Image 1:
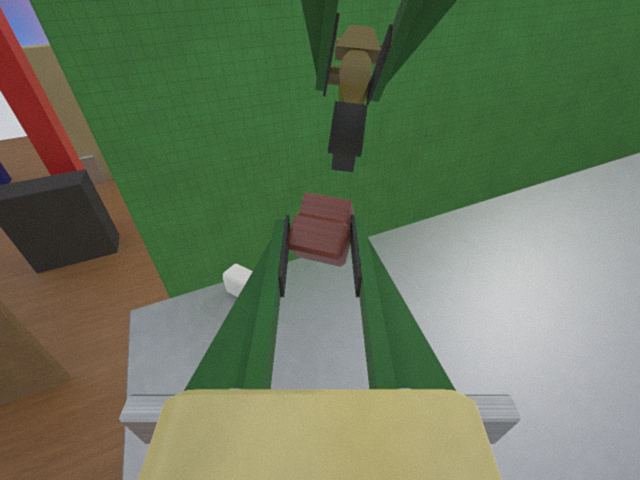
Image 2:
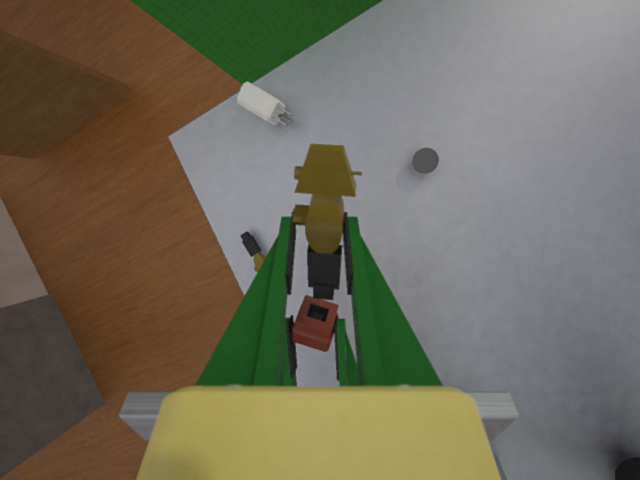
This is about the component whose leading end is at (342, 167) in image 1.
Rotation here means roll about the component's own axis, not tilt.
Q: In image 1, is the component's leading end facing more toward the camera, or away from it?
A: Toward
